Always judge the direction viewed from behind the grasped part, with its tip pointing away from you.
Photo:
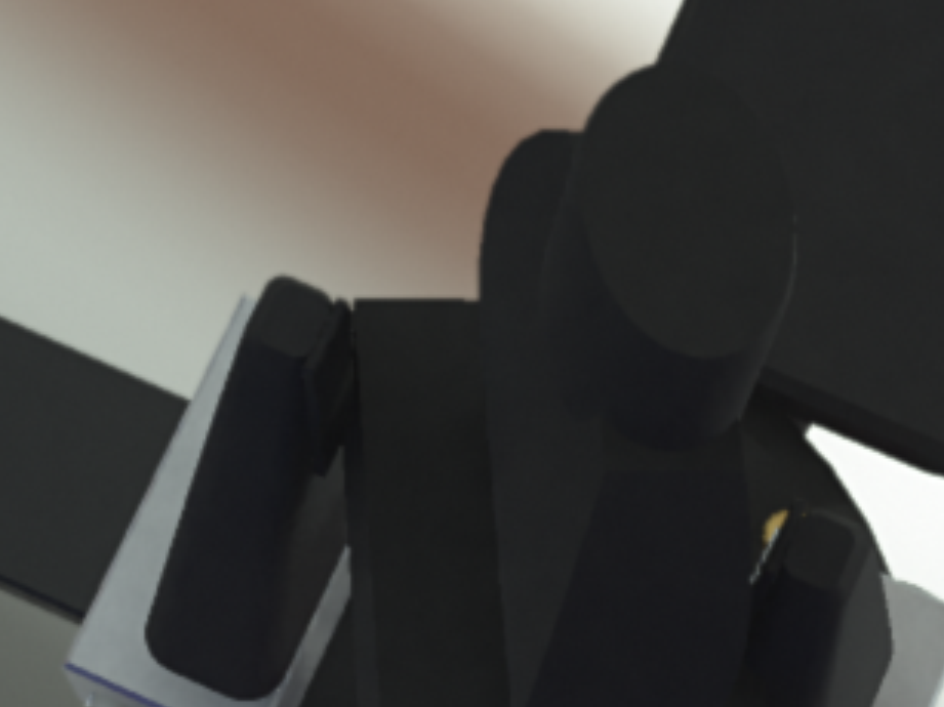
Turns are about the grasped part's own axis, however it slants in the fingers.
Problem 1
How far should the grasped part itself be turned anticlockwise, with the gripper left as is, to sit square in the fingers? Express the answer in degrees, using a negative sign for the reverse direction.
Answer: 27.1

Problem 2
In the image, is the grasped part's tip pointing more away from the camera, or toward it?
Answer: toward
